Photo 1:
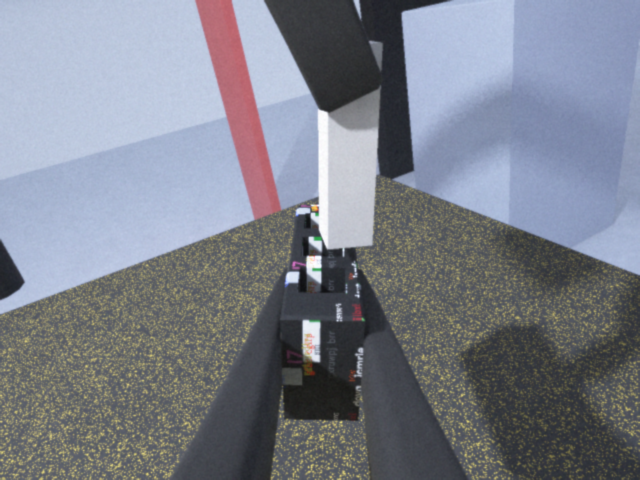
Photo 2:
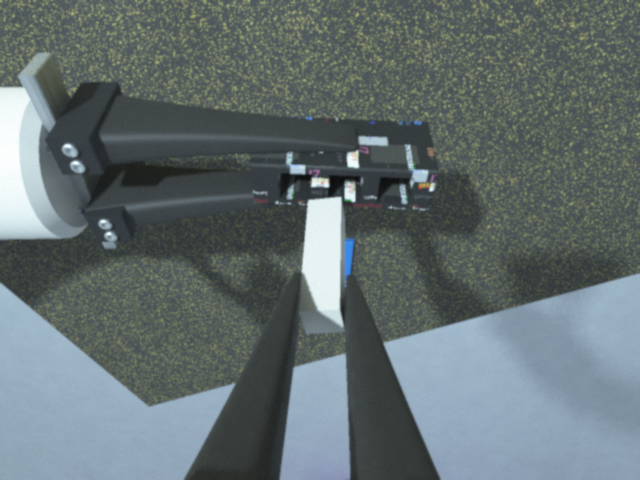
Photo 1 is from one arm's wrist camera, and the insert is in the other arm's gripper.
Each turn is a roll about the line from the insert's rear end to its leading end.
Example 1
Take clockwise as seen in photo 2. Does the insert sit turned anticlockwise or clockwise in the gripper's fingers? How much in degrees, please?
anticlockwise, 11°
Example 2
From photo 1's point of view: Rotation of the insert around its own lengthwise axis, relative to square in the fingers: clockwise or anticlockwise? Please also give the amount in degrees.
anticlockwise, 11°
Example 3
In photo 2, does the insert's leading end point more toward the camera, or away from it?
away
